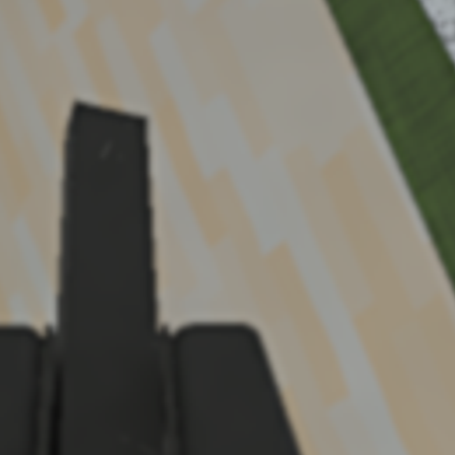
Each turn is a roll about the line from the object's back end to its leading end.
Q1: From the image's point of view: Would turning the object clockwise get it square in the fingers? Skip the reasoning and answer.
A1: no

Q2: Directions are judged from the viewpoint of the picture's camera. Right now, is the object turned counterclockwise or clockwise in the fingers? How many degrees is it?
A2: clockwise, 15 degrees

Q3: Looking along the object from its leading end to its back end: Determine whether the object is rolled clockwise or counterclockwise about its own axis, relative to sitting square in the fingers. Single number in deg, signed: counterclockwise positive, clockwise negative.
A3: +15
